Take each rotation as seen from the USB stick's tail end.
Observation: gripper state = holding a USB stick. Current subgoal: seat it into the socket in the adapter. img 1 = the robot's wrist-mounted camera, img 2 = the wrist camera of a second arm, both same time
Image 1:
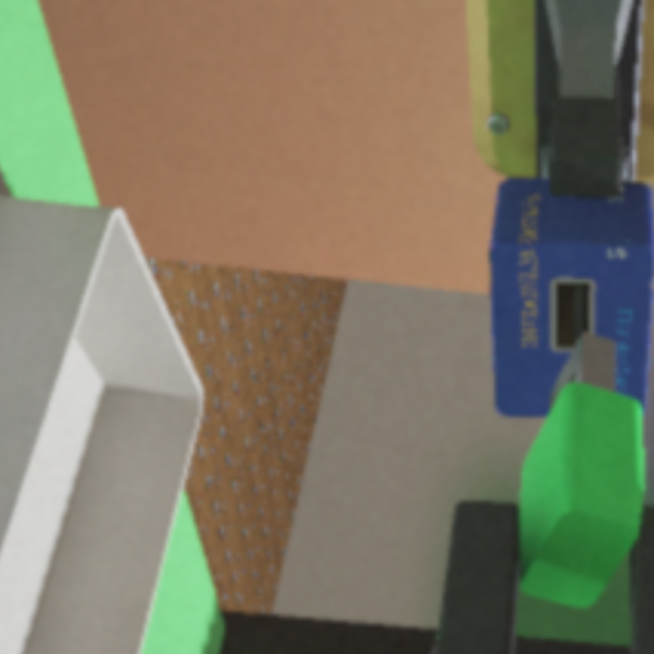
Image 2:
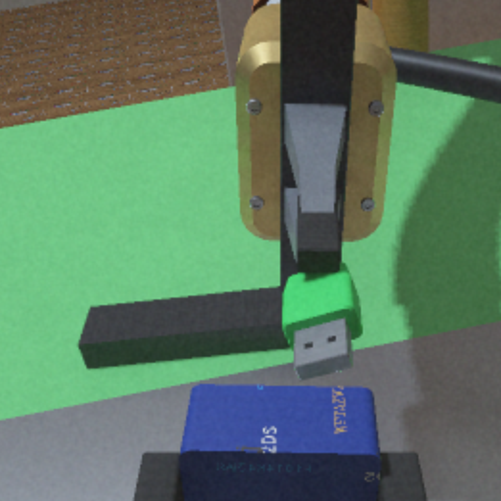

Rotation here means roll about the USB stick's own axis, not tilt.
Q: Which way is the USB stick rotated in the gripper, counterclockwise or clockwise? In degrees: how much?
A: 21 degrees clockwise
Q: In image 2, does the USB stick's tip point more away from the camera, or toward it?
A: Toward
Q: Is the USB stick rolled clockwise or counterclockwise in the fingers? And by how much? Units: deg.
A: 21 degrees clockwise
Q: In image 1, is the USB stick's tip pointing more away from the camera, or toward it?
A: Away
